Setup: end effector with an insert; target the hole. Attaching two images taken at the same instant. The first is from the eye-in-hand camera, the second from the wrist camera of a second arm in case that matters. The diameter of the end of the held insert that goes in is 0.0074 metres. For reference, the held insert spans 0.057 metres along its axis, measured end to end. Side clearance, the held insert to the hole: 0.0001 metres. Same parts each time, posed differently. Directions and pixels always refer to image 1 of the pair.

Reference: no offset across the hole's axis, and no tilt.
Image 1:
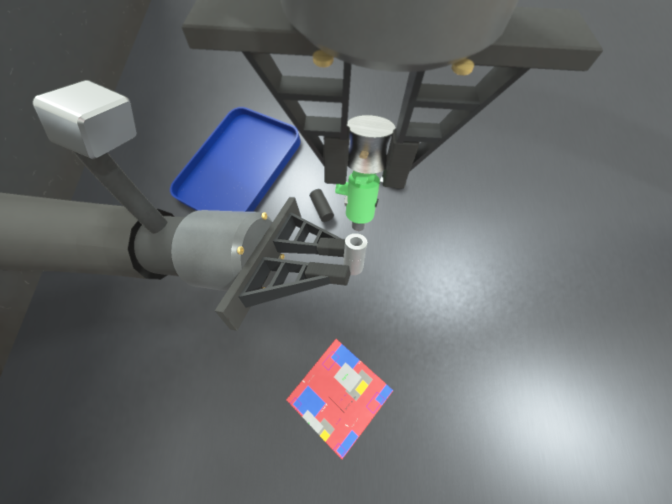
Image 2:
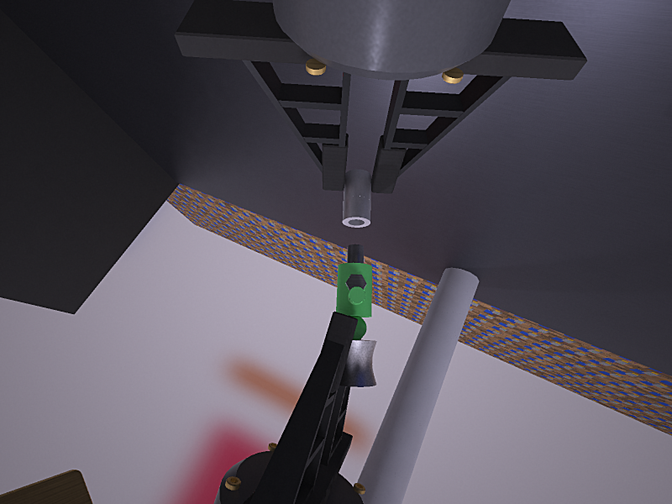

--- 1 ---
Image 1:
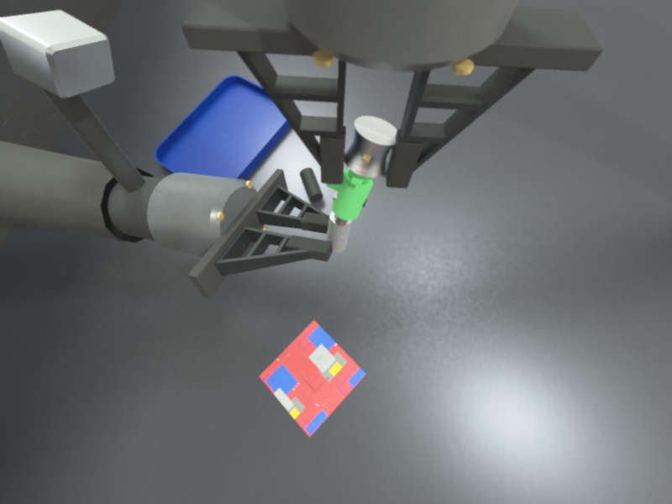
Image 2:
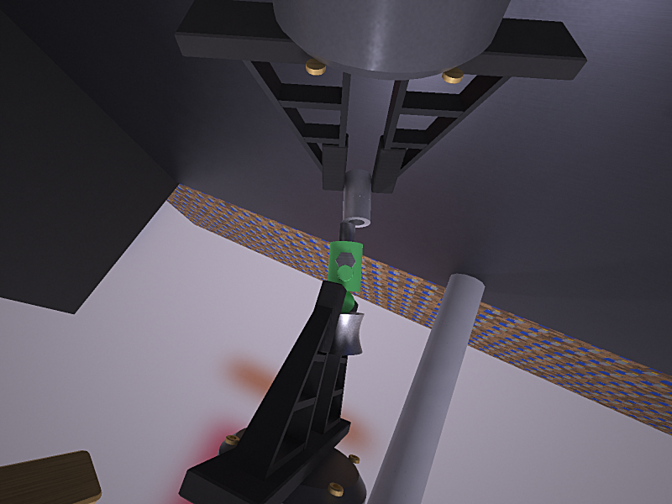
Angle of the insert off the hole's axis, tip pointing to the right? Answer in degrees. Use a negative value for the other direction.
-8
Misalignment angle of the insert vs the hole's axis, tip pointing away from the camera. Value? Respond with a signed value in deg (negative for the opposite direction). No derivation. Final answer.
2
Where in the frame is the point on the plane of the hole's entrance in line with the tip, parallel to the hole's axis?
(340, 222)
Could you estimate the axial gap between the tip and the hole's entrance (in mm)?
0.6 mm

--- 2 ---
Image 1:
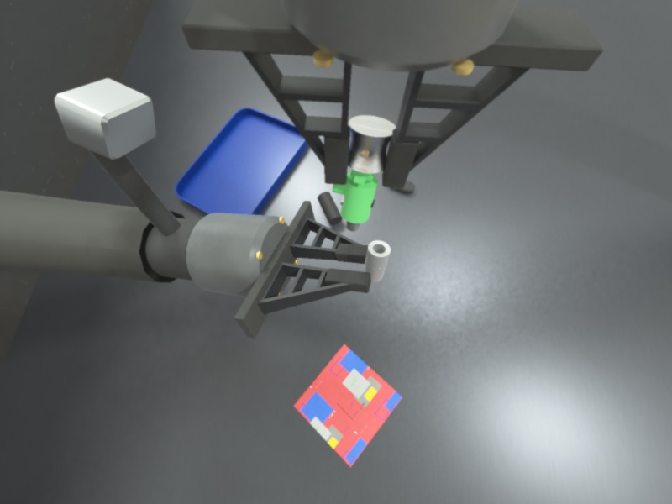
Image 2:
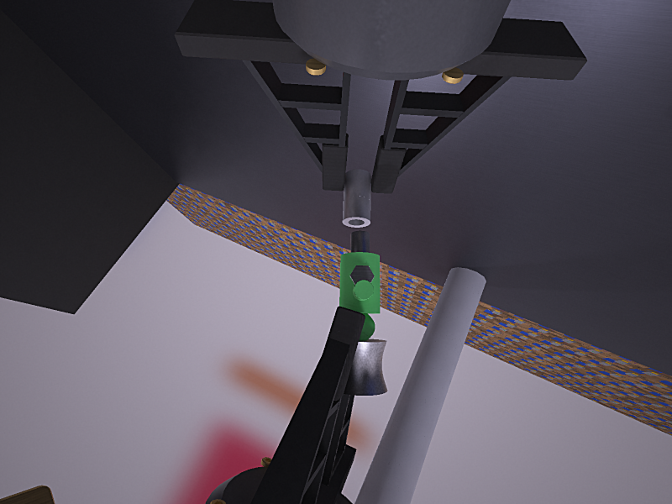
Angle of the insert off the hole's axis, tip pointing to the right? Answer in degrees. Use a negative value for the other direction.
-3
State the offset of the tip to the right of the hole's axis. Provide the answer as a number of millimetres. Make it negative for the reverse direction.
-17.2
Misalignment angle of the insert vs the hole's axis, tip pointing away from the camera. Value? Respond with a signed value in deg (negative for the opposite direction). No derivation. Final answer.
-1
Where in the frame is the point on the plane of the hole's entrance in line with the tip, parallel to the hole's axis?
(350, 241)
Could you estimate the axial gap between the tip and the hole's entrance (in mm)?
11.3 mm

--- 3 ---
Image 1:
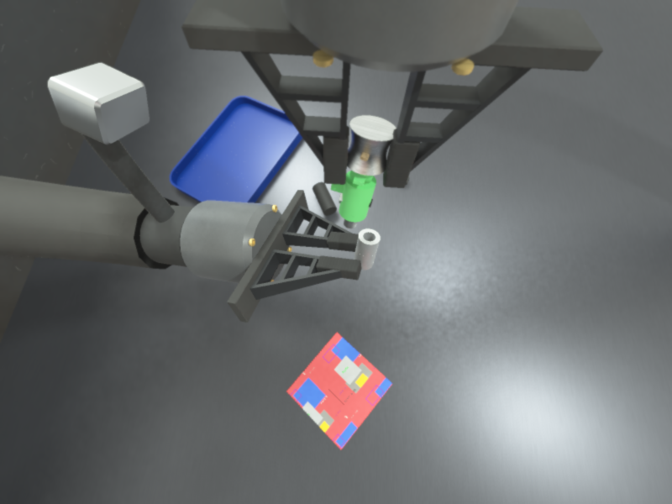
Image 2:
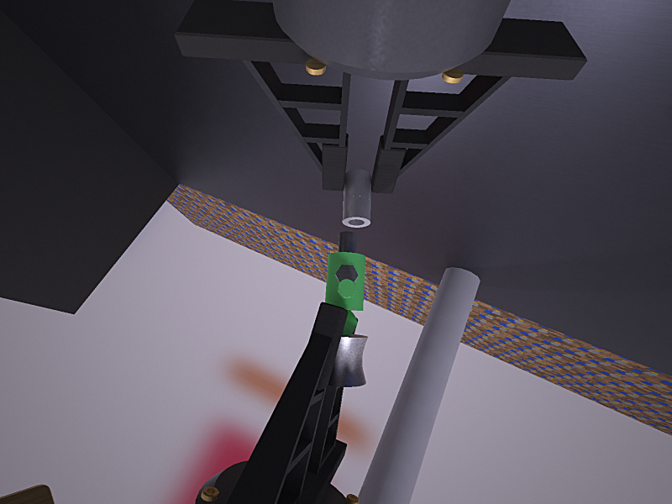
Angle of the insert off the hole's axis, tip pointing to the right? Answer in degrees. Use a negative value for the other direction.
-4
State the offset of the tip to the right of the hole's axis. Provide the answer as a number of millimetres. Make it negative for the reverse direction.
-12.4
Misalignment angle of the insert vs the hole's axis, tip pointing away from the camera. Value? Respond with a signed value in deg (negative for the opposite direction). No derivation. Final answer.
1
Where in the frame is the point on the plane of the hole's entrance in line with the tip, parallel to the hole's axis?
(347, 236)
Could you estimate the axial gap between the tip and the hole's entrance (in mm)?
10.0 mm
